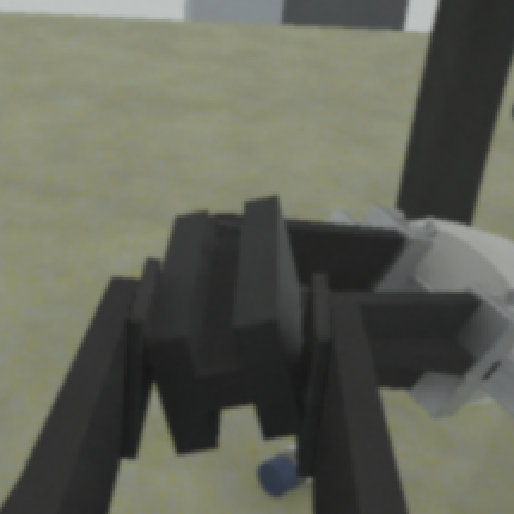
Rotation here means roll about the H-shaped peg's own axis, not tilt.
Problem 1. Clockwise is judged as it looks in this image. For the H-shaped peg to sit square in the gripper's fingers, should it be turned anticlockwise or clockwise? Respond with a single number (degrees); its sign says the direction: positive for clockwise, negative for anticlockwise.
18
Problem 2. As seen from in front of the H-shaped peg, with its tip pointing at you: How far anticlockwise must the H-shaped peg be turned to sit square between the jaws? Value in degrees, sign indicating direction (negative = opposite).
18
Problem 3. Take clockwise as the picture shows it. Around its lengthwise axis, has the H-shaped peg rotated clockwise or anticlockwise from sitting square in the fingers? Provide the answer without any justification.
Anticlockwise
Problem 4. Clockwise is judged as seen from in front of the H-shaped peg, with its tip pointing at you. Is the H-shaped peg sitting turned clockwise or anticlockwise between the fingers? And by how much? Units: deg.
18° clockwise
